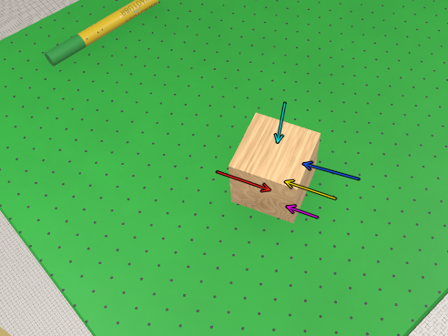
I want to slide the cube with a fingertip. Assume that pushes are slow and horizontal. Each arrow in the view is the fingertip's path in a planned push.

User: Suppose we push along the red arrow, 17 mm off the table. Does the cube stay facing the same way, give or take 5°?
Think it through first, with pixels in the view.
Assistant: The push goes from (217, 171) to (269, 189).
In the view, it goes mostly right.
The center of mass is at (274, 168). Projected to the push's height, it's at (274, 175).
The push's line passes below the center of mass.
Pushing right, below the center of mass, turns it counterclockwise.
Answer: No.
